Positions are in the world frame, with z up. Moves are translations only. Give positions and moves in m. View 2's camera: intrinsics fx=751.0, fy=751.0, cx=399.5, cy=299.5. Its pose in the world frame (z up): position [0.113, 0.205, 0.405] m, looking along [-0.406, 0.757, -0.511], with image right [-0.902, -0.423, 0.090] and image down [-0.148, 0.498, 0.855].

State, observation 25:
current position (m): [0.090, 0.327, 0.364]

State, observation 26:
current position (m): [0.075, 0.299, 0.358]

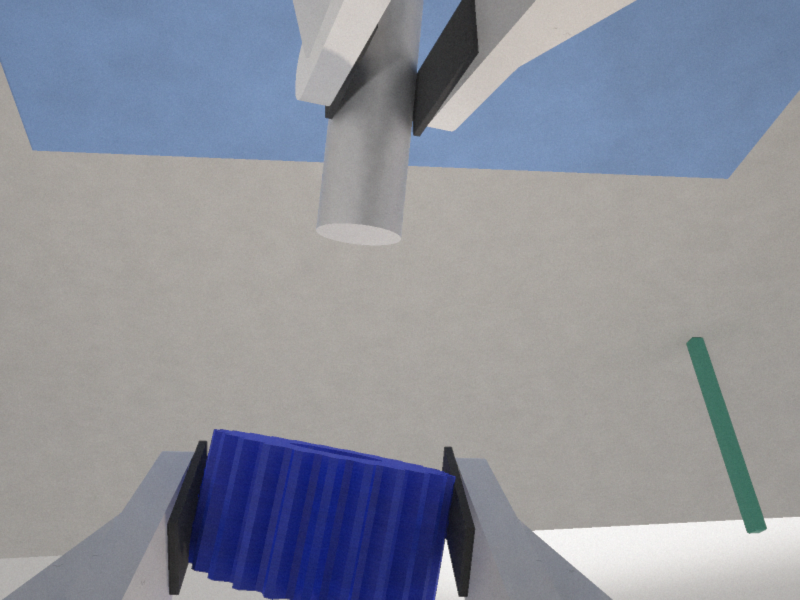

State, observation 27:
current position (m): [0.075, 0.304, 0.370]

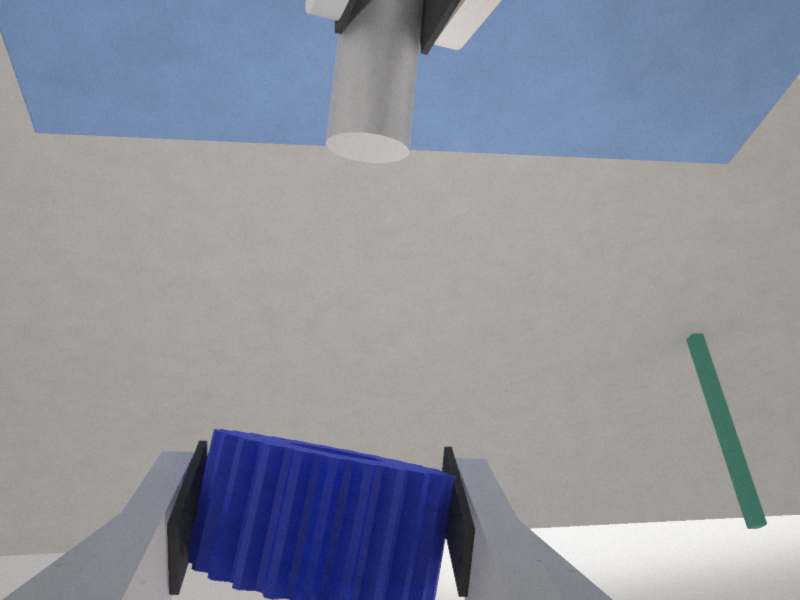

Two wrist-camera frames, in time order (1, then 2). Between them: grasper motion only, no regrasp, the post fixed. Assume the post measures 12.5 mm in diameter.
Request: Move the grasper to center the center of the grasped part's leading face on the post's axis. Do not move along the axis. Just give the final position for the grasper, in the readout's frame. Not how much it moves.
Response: [0.074, 0.306, 0.369]

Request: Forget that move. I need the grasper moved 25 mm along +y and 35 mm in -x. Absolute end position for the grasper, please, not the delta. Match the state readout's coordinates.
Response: [0.040, 0.329, 0.370]
